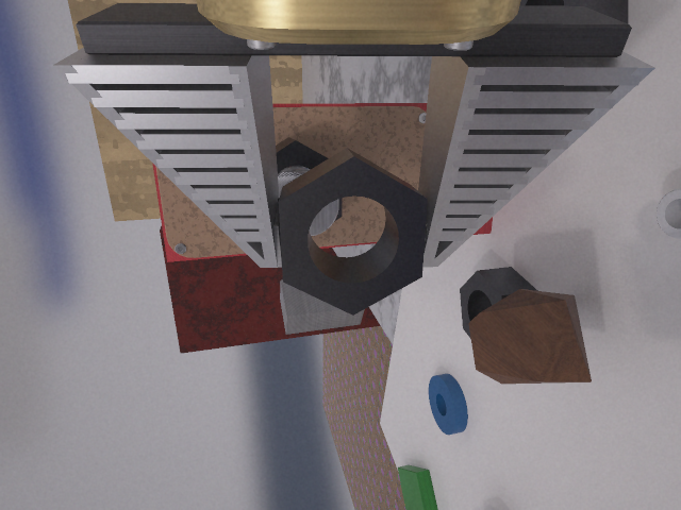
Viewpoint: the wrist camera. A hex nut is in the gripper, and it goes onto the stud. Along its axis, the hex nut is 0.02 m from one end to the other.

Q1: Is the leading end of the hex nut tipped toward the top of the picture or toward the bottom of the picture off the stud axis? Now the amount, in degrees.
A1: 1 deg up
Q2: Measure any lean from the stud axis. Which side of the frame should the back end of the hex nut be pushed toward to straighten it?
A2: Right
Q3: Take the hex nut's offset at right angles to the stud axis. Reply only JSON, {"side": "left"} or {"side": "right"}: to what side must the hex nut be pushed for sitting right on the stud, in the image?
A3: {"side": "left"}
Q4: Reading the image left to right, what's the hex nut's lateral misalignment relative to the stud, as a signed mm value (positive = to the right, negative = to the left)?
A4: +6.4 mm
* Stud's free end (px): [309, 206]
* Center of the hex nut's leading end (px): [346, 220]
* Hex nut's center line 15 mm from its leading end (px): [351, 235]
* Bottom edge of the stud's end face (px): [310, 235]
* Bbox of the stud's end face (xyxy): [279, 177, 337, 235]
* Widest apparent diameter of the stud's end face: 59 px
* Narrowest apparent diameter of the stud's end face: 57 px
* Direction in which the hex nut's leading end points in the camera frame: [-0.07, -0.34, 0.94]
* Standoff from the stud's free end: 28.5 mm
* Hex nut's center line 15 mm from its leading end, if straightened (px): [361, 233]
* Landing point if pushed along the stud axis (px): [326, 202]
